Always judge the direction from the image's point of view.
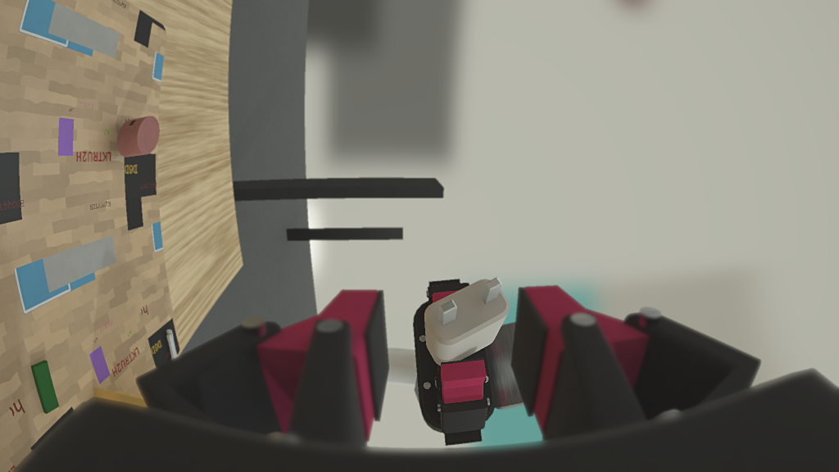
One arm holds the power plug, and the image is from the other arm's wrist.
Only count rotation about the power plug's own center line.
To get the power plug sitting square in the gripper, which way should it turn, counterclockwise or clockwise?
clockwise
